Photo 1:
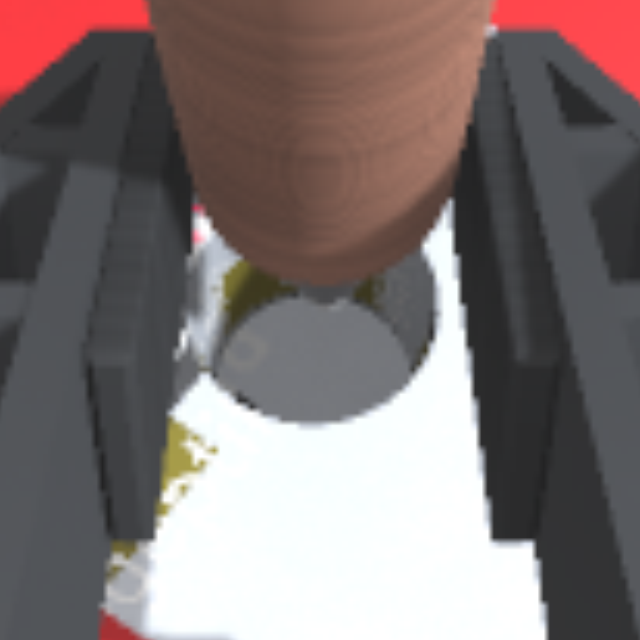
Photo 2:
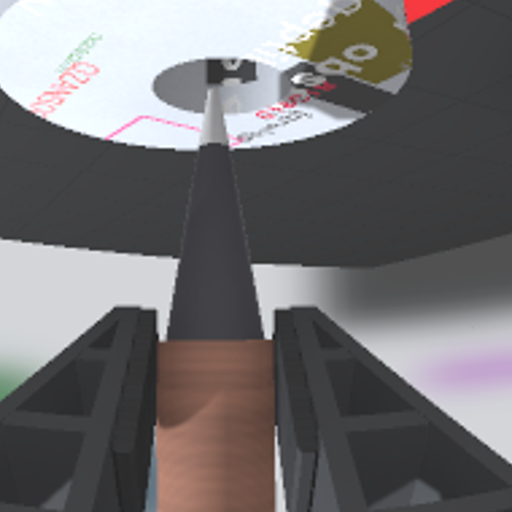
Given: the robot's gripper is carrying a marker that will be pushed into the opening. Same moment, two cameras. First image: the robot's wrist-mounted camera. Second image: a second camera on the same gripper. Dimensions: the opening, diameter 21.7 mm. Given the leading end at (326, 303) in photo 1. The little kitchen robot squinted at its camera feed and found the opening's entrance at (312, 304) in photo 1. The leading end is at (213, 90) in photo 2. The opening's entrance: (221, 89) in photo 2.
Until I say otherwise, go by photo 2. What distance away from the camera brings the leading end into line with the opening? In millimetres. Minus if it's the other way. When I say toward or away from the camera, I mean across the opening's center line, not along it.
-0.1

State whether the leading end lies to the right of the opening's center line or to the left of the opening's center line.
left

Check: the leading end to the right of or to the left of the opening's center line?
left

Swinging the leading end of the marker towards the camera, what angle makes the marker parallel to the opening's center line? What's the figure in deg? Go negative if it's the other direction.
0

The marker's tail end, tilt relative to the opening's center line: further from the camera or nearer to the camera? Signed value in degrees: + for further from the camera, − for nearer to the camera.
0
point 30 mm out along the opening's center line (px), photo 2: (222, 283)
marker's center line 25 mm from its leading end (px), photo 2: (214, 250)
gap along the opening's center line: 0.2 mm
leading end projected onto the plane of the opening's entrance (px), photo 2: (213, 89)
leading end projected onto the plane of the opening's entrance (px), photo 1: (326, 303)
